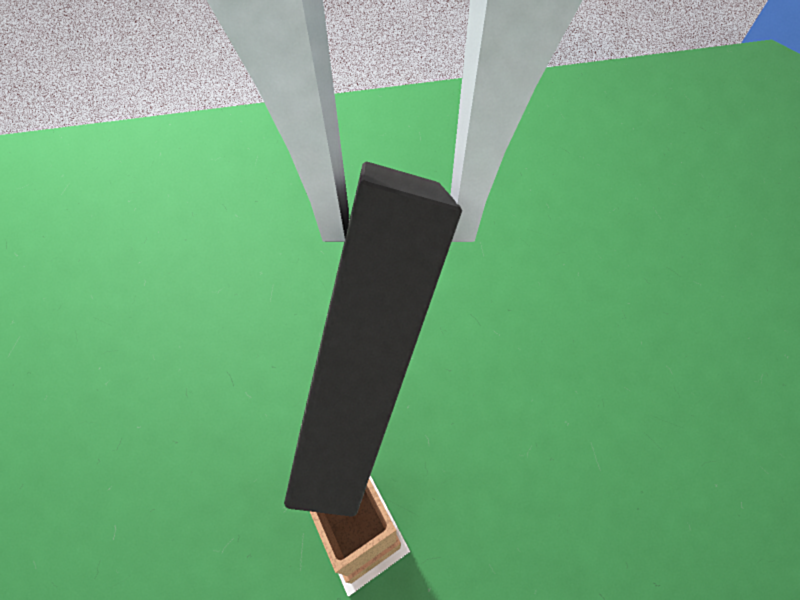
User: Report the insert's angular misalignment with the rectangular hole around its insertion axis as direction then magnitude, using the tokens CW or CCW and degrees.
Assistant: CW 32
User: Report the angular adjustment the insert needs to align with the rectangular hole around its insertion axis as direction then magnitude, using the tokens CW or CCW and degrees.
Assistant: CCW 32
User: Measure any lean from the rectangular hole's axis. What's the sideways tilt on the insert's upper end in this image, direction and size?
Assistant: Right, 15°
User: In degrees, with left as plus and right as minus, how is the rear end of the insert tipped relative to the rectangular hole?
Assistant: -15°
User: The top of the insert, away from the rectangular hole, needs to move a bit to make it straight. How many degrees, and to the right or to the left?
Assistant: 15° to the left
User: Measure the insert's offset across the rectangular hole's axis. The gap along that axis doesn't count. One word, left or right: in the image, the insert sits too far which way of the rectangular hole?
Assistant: left
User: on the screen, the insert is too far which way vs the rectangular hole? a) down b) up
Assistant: b
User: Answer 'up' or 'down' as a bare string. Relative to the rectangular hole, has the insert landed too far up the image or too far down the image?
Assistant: up
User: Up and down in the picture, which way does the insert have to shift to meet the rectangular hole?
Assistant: Down
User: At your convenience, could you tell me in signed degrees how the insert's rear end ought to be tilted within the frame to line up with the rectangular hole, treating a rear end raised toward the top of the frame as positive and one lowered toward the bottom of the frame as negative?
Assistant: -28°
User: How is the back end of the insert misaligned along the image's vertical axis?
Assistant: Tilted up
